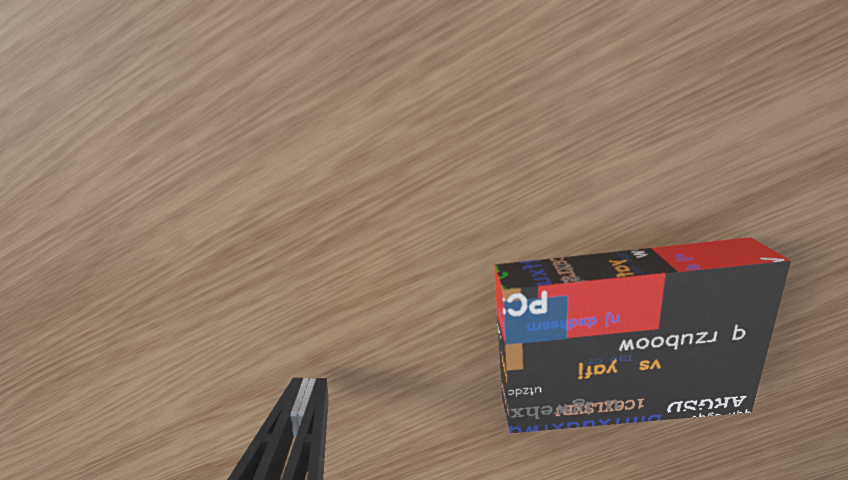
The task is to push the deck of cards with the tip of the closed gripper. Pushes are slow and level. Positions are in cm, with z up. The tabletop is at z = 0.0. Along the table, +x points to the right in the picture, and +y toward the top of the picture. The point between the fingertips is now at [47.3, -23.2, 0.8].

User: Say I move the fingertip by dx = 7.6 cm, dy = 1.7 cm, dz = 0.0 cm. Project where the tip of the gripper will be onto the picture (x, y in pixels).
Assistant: [527, 351]

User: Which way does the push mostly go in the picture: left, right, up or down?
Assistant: right

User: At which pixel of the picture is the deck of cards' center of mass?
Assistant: [625, 339]

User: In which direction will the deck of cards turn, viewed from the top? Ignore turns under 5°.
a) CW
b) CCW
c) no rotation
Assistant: c
